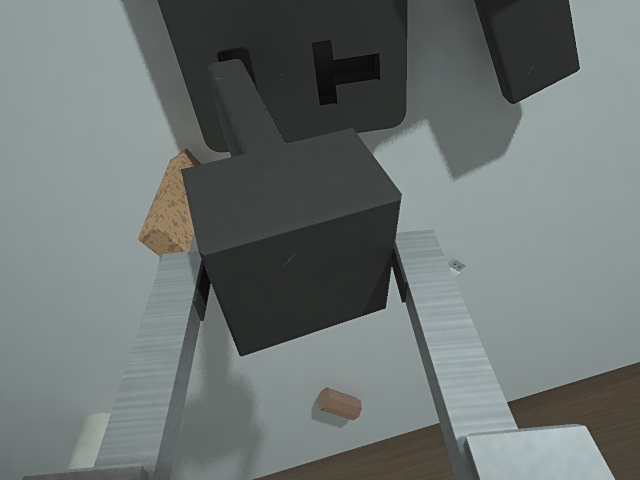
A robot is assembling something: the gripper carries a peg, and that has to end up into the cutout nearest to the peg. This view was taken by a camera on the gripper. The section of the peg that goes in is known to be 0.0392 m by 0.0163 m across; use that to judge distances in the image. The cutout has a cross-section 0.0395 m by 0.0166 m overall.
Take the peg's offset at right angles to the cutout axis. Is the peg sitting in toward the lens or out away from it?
in
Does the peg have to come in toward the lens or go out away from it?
out
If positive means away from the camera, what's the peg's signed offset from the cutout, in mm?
-5.8 mm
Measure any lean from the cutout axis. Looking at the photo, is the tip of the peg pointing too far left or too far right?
It's pointing too far left.
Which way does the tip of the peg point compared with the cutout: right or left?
Left
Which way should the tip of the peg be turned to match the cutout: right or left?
Right
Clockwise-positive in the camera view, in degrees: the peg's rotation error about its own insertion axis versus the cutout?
3°
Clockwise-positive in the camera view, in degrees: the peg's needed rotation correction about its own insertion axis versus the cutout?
-3°
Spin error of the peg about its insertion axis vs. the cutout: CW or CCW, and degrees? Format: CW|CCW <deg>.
CW 3
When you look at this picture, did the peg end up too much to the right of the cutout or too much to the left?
left
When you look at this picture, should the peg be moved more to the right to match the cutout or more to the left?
right
